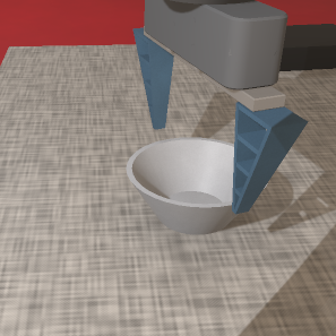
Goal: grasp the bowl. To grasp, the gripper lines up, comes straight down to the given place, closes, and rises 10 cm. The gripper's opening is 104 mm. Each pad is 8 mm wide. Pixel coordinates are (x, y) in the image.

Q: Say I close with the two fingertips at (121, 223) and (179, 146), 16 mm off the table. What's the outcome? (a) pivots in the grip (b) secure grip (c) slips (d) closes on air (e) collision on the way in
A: c
